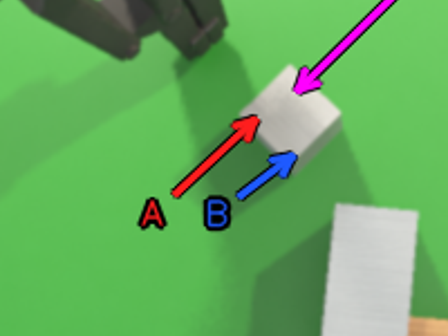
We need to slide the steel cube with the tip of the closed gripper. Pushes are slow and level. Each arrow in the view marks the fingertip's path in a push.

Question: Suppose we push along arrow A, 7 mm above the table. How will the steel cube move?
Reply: It slides, and turns clockwise by about 25° (seen from above).
